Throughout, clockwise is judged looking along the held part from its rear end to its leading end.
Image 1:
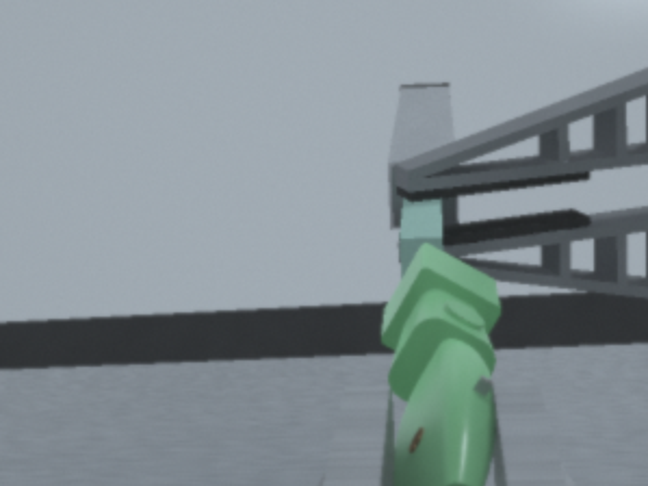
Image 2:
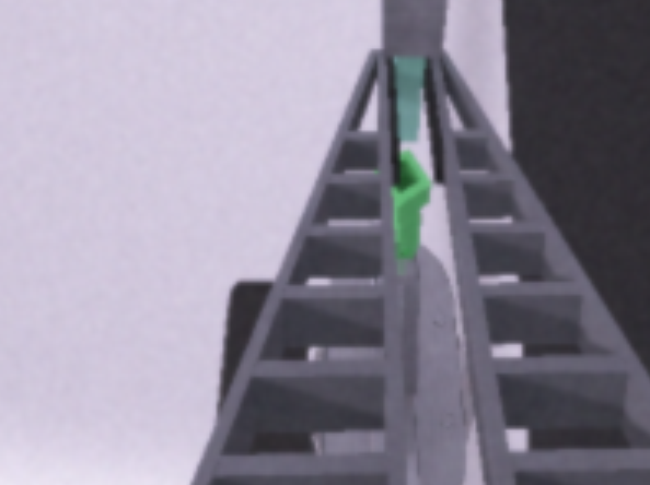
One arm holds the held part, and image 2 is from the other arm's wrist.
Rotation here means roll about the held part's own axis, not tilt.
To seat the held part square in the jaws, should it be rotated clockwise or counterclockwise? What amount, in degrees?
counterclockwise, 31°
